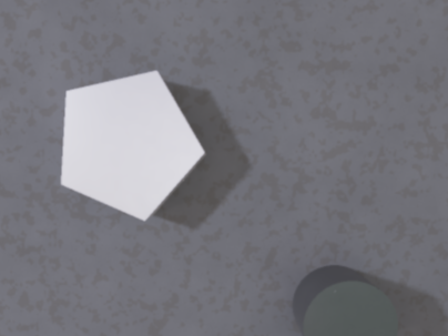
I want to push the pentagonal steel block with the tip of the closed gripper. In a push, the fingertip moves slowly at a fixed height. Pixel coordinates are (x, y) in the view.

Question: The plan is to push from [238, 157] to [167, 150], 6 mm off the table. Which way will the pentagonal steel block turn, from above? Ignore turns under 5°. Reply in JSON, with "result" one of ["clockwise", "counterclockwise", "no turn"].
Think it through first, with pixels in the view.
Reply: In the view, it goes mostly left.
The center of mass is at [131, 145].
The push's line passes through the center of mass.
Pushing left, through the center of mass, slides it with almost no turn.
Answer: {"result": "no turn"}
